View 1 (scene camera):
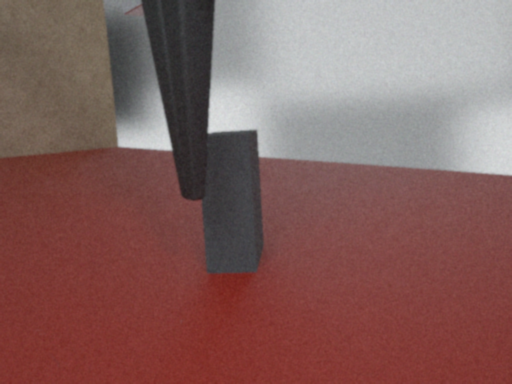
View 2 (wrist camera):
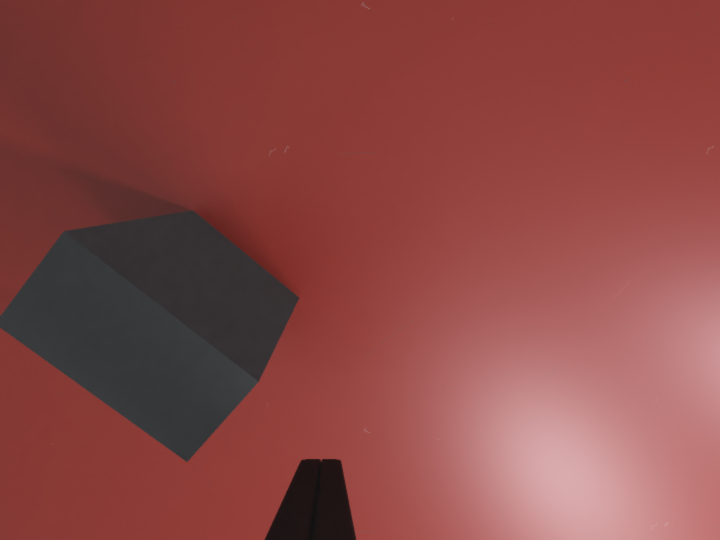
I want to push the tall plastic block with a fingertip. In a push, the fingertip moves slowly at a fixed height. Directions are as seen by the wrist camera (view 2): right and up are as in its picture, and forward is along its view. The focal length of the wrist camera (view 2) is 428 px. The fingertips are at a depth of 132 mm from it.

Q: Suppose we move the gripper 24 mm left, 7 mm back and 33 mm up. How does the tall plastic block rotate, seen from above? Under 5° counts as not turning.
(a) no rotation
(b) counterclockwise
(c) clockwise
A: a

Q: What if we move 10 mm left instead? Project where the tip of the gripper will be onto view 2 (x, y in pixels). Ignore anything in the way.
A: (288, 465)

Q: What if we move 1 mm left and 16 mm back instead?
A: (314, 492)

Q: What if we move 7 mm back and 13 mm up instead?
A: (319, 432)

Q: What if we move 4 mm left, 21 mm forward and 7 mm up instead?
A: (314, 417)

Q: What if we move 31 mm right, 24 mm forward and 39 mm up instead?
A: (412, 327)

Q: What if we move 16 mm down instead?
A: (321, 519)
